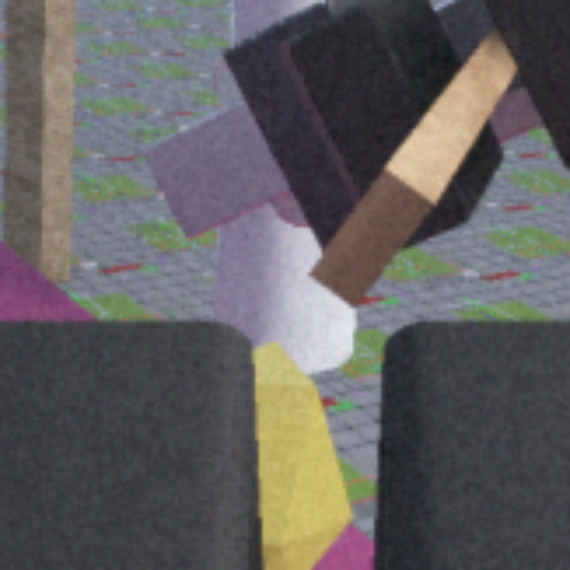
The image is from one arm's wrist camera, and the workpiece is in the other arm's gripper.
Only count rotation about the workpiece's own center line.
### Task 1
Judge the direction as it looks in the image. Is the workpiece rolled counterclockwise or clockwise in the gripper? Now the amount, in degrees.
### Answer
28° counterclockwise

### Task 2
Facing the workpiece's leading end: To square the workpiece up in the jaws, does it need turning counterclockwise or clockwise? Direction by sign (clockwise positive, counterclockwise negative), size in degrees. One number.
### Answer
28
